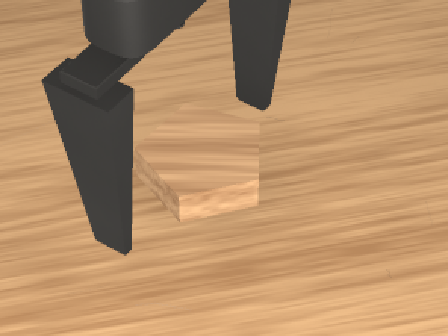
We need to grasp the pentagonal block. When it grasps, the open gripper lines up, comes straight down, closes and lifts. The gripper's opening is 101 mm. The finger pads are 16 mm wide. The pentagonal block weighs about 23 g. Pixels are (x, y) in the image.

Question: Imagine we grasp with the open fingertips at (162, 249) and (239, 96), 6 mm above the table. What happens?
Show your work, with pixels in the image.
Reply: Way in: clear.
The fingers overlap it by 11 mm from their tips.
Width at the pads: 55 mm
Once gripped, the pads press on it head-on.
Weight: about 23 g
Center of mass: (203, 162), 2 mm horizontally from the middle of where it's gripped
The pads can hold that.
Answer: It's held firmly, and lifts cleanly.
